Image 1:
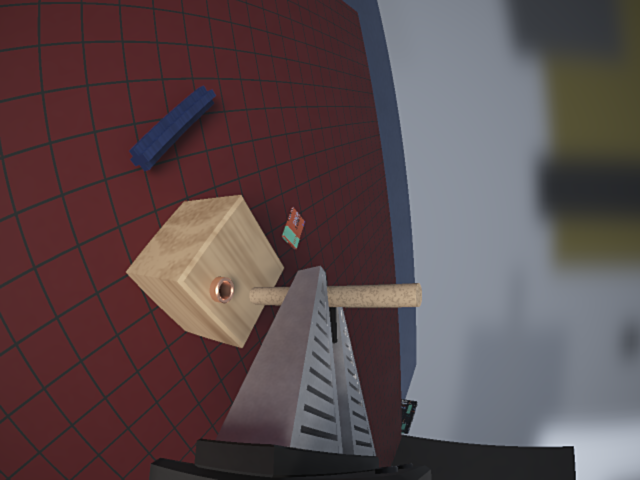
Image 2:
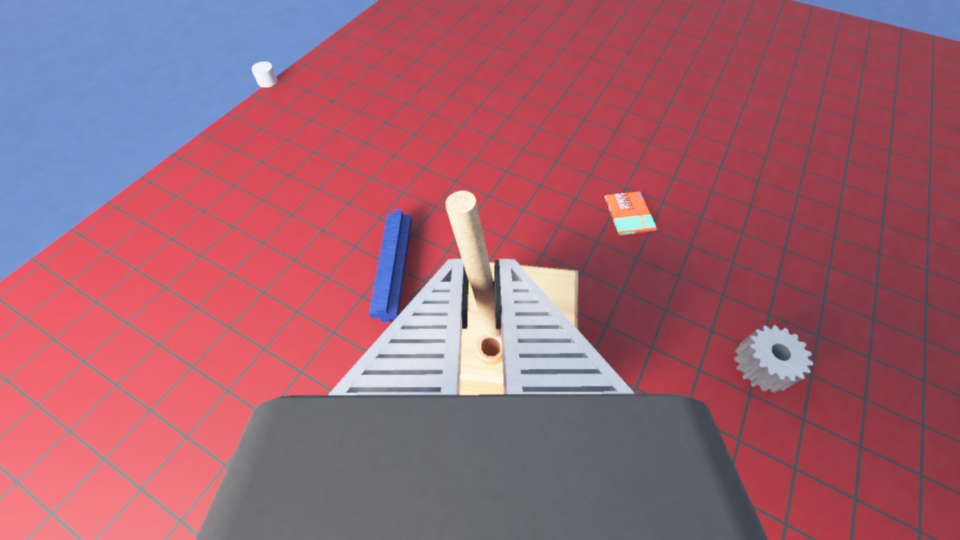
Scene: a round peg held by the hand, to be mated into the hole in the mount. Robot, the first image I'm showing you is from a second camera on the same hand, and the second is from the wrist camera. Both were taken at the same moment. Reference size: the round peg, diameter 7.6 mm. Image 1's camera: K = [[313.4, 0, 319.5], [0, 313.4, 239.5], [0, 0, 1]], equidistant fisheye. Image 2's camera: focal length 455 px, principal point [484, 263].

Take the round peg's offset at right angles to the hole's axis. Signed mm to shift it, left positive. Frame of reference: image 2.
0.9 mm
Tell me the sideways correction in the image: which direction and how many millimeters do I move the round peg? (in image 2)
Left, 0.9 mm
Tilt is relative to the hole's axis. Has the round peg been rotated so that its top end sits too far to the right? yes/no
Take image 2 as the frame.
no
